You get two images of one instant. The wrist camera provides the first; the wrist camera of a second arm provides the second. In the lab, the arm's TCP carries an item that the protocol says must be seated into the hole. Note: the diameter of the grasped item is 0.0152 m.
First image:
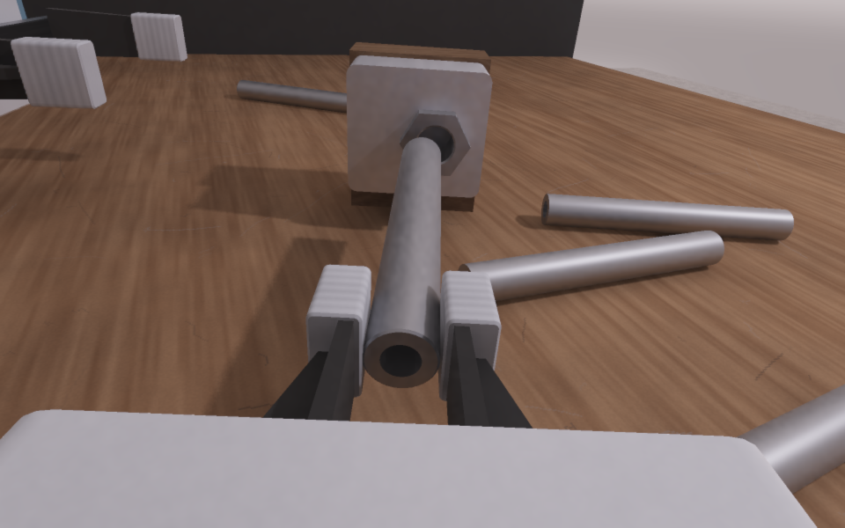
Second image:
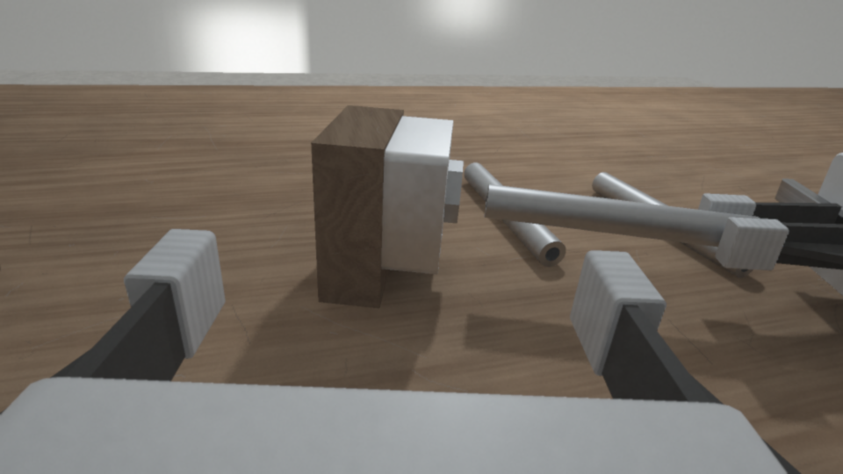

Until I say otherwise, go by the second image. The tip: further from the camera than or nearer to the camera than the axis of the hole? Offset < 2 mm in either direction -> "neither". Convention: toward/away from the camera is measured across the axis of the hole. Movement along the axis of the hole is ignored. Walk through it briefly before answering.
The second image: tip at (486, 201), hole at (460, 192)
The first image: tip at (421, 156), hole at (435, 145)
Let g be the gap along the axis, d the offset away from the second image's camera, and s the offset downward in the second image
s ≈ 2.9 mm
In the second image it looks 12.3 mm out along the axis: 1.0 g - 0.02 d = 12.3
In the first image it looks -5.5 mm across the axis (right is positive): 0.86 d - 0.52 s = -5.5
Solving: g = 12.2 mm, d = -4.6 mm
Answer: nearer
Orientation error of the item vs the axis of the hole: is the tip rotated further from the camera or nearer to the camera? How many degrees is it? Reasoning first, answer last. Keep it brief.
Tip at (486, 201)
50 mm back along its center line: (598, 214)
If it were straight, that would be at (598, 211)
The difference has a component of 0.8 px nearer to the camera
At about 0.68 px/mm, that's 0.8 / 0.68 = 1.2 mm
Its rear end leans asin(1.2 / 50) = 1° that way, so its tip points further from the camera
Answer: 1° further
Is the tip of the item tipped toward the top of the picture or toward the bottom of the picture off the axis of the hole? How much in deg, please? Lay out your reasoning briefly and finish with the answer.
Tip at (486, 201)
50 mm back along its center line: (598, 214)
If it were straight, that would be at (598, 211)
The difference has a component of 3.4 px toward the bottom of the picture
At about 2.25 px/mm, that's 3.4 / 2.25 = 1.5 mm
Its rear end leans asin(1.5 / 50) = 2° that way, so its tip points toward the top of the picture
Answer: 2° up
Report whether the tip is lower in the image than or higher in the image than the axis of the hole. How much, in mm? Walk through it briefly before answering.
Tip at (486, 201), hole at (460, 192)
Gap along the axis ≈ 12.2 mm
Pushed straight in, it lands at (459, 198)
Its miss has a component of 6.3 px toward the bottom of the picture
Scale that way ≈ 2.19 px/mm
Offset = 6.3 / 2.19 = 2.9 mm
Answer: 2.9 mm lower
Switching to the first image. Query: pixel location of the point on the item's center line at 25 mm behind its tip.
(419, 180)
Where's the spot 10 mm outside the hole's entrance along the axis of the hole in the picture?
(435, 153)
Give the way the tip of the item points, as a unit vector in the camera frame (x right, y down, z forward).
[0.03, -0.52, 0.85]
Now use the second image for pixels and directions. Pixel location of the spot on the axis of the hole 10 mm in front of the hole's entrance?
(481, 194)
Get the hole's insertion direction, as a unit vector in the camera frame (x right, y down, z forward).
[-0.99, -0.10, 0.05]
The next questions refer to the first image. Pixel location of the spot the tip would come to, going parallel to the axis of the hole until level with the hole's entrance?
(421, 146)
